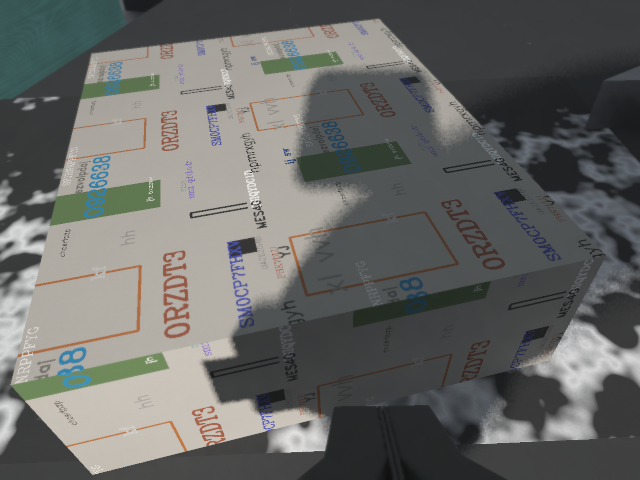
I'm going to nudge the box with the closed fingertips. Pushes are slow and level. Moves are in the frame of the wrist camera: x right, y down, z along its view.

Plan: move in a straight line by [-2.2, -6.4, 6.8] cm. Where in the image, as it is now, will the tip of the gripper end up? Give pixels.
[294, 182]

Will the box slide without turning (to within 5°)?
Yes
